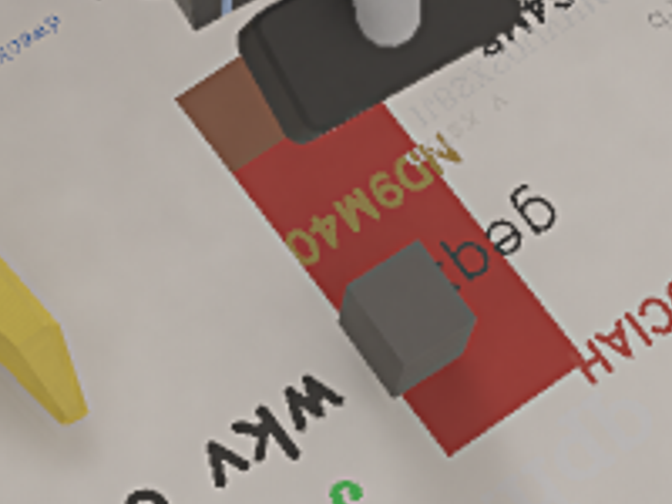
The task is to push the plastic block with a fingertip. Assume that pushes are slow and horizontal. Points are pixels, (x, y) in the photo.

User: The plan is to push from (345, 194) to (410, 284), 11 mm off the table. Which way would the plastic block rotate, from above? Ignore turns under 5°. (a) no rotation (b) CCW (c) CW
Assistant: c

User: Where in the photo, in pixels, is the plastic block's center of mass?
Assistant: (405, 320)

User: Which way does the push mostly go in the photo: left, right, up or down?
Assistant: down
